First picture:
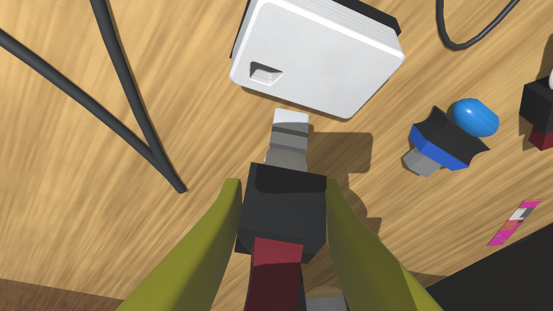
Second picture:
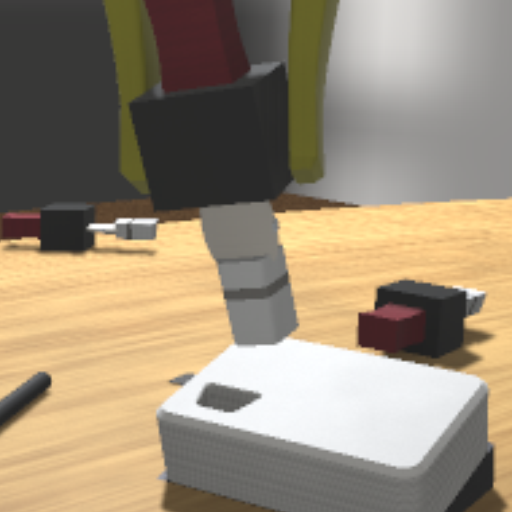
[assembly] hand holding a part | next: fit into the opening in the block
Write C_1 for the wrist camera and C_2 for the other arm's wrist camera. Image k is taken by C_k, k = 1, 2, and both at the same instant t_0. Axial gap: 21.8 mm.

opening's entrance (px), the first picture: [263, 74]
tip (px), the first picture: [290, 117]
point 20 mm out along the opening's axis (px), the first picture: [262, 103]
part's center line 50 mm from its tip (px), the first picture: [280, 211]
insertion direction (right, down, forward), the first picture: [0.00, -0.82, 0.57]
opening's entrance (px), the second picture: [224, 398]
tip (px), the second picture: [262, 336]
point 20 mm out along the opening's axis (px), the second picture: [215, 330]
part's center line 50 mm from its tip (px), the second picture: [220, 140]
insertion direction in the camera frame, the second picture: [0.09, 0.79, 0.61]
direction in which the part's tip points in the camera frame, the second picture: [0.19, 0.81, 0.55]
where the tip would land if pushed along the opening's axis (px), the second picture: [270, 413]
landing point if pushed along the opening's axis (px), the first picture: [289, 86]

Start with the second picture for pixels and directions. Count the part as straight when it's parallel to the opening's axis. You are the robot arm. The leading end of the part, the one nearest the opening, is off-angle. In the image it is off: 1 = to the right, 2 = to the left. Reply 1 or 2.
1

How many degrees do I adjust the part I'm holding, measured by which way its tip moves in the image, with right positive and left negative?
-5°

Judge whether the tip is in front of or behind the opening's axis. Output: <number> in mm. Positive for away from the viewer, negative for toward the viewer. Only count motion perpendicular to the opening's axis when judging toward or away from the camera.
-10.1

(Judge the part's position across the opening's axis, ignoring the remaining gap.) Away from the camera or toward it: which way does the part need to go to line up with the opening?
away

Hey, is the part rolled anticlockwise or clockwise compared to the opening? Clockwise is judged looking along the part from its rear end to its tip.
anticlockwise

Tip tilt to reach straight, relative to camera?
4° away from the camera.

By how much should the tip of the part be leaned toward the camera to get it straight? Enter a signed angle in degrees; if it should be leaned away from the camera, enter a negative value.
-4°
